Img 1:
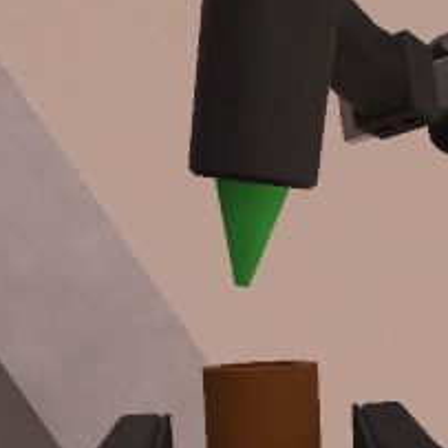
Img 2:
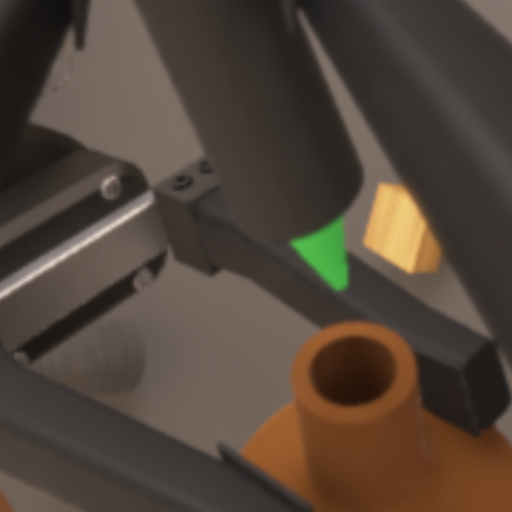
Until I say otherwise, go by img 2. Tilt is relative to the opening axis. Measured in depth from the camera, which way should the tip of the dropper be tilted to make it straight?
Away from the camera

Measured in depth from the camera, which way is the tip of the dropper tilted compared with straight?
Toward the camera

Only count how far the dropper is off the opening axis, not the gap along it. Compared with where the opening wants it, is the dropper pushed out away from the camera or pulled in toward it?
Pushed out

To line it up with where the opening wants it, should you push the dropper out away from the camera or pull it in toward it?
Pull in

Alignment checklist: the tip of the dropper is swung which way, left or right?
right

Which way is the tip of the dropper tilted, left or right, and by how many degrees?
Right, 12.8 degrees

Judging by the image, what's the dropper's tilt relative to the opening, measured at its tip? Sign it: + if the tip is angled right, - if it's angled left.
12.8°
